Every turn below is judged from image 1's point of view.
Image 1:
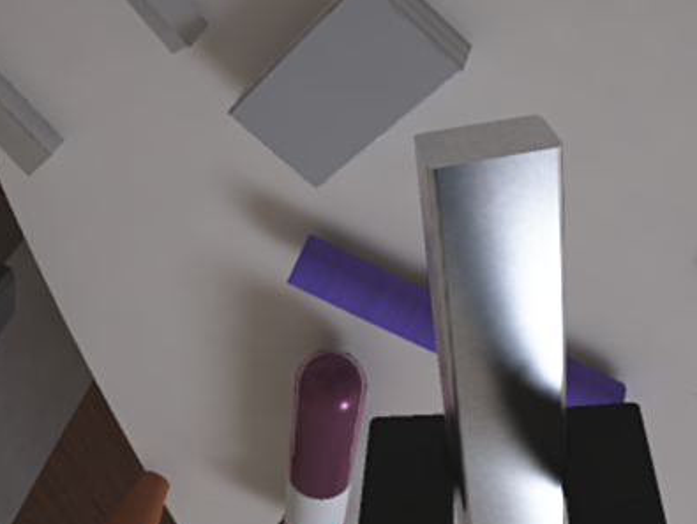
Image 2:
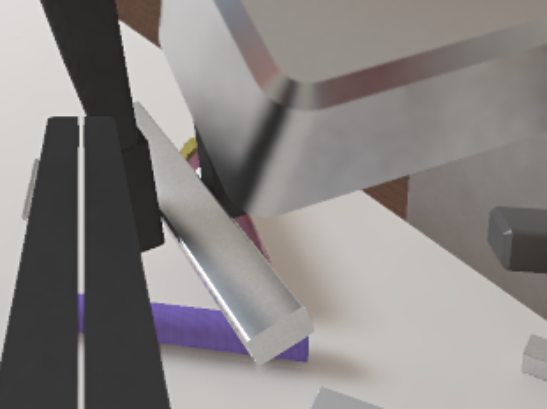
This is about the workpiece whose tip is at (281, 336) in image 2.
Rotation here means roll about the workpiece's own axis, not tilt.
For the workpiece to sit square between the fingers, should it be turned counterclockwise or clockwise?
Clockwise
